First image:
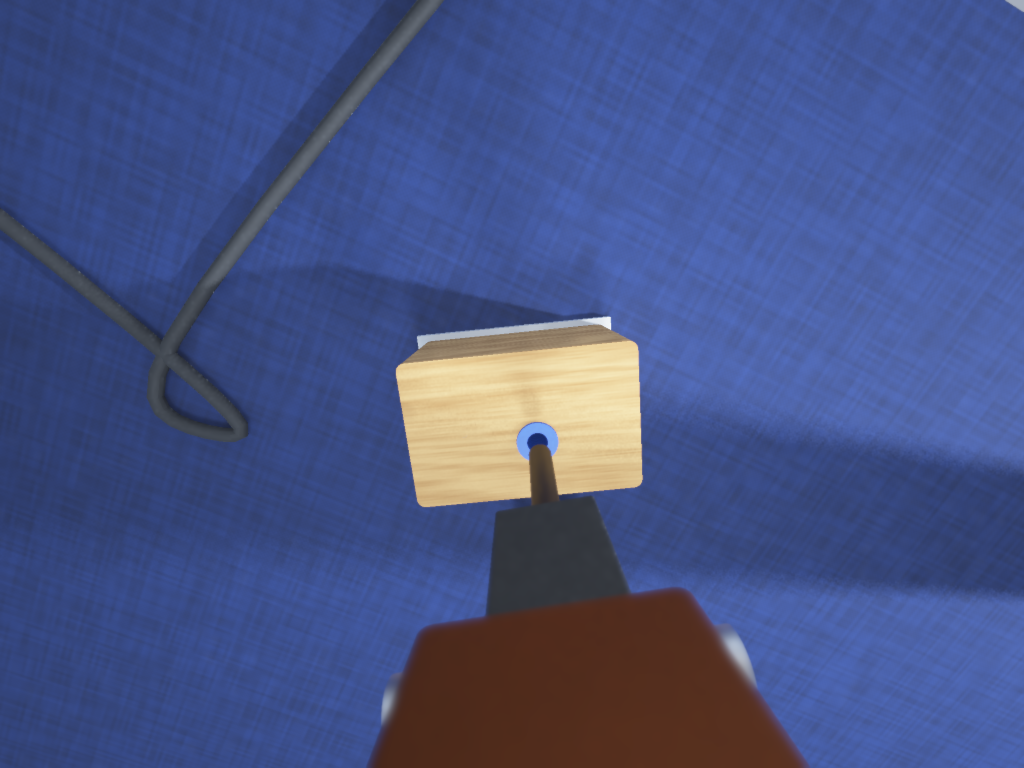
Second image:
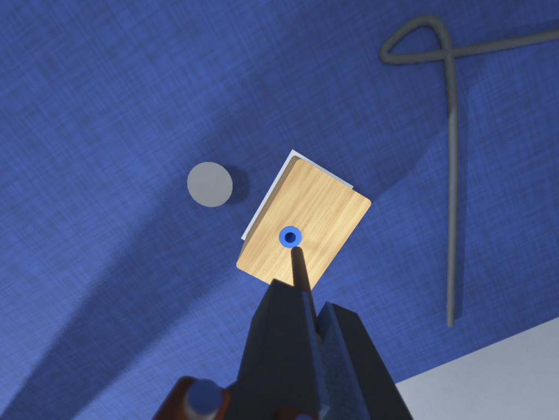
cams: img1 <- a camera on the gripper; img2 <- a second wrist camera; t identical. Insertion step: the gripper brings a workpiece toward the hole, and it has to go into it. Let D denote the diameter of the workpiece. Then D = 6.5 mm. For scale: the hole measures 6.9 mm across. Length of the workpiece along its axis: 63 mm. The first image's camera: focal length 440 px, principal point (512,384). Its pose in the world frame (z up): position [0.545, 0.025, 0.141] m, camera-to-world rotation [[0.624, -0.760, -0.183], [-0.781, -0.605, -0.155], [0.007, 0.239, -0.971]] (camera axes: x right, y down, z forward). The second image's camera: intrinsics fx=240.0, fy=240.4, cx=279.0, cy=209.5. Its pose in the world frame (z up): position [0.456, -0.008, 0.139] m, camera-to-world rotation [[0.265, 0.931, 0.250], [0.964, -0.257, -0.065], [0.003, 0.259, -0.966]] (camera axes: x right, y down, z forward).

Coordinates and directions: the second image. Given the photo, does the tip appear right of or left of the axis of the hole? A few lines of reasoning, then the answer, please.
Tip at (296,252), hole at (290,237)
Gap along the axis ≈ 17.0 mm
Pushed straight in, it lands at (294,239)
Its miss has a component of 4.0 px right
Scale that way ≈ 1.68 px/mm
Offset = 4.0 / 1.68 = 2.4 mm
So: right

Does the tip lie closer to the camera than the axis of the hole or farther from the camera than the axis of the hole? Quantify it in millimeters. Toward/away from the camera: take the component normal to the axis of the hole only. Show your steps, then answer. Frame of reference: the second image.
The second image: tip at (296,252), hole at (290,237)
The first image: tip at (540,454), hole at (537,442)
Let g be the gap along the axis, d the offset away from the second image's camera, and s the offset to the right in the second image
s ≈ 2.4 mm
In the second image it looks 7.9 mm out along the axis: 0.37 g + 0.93 d - 0.02 s = 7.9
In the first image it looks 3.5 mm out along the axis: 0.37 g - 0.53 d - 0.76 s = 3.5
Solving: g = 17.0 mm, d = 1.8 mm
So: 1.8 mm farther

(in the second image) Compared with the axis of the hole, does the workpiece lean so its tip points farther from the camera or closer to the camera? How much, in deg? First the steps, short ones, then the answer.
If it were straight, the workpiece would be seen about 25° from end-on
It's seen about 23° from end-on
Its back end leans 25 - 23 = 2° closer to the camera, so its tip points farther from the camera
So: 2° farther
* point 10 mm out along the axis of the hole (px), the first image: (539,454)
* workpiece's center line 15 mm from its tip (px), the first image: (542,479)
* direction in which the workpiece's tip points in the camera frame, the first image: [0.01, -0.27, 0.96]
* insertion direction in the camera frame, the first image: [-0.01, -0.24, 0.97]
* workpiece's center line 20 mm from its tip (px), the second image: (299,269)
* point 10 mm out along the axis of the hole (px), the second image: (291,244)
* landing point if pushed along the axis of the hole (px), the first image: (536,434)
